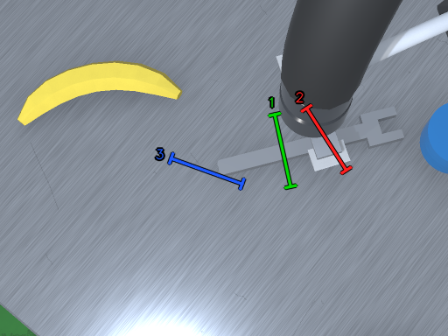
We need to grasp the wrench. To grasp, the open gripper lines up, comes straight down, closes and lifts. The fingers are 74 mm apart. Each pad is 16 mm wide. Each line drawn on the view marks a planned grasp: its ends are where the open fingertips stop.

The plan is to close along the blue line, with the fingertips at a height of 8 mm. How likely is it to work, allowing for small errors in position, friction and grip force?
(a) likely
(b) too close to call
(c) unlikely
c
